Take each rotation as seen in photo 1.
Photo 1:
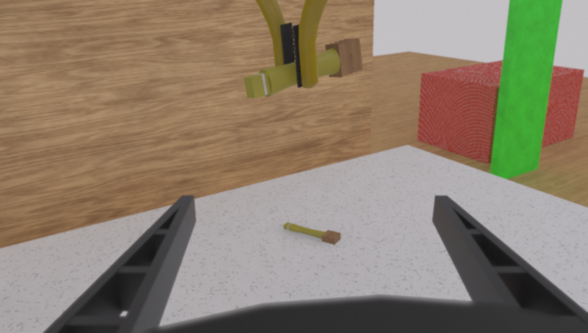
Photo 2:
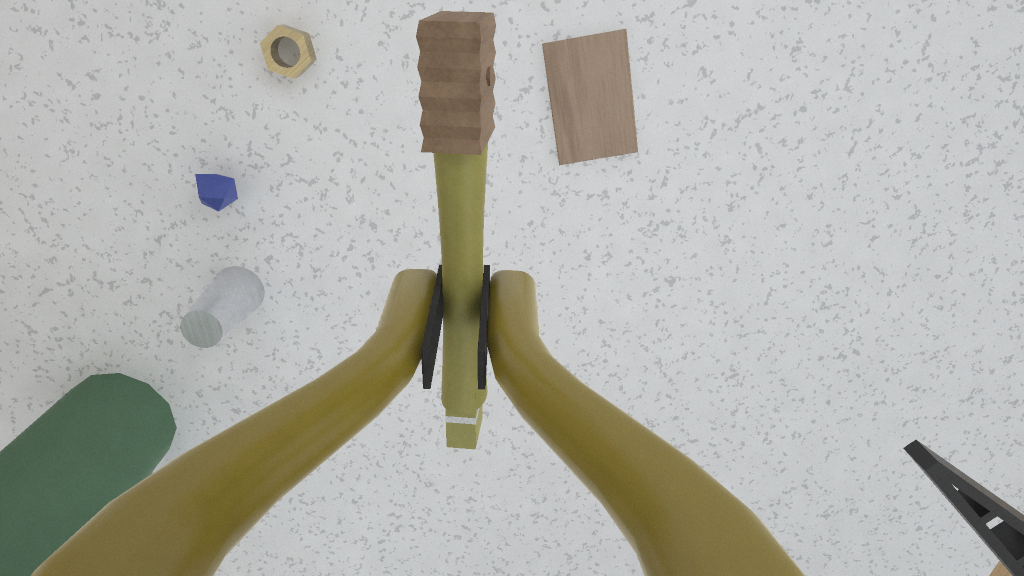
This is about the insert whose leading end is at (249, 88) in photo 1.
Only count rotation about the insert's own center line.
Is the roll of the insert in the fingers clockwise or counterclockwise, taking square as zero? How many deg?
5.9° counterclockwise
